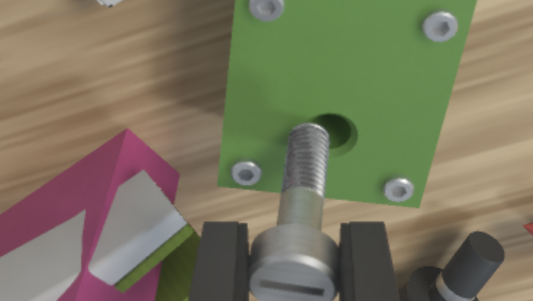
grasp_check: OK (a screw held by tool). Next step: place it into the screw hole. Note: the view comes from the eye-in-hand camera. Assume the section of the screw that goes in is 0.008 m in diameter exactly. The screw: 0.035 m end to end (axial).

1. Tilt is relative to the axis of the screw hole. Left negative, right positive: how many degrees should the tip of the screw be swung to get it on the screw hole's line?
-4.1°

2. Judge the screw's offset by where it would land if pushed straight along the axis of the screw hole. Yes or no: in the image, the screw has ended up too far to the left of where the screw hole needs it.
Yes

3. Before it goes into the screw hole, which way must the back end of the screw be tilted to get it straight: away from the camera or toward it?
The back end must be tilted 5.1° toward the camera.

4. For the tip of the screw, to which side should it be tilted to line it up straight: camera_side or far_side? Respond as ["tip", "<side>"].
["tip", "far_side"]
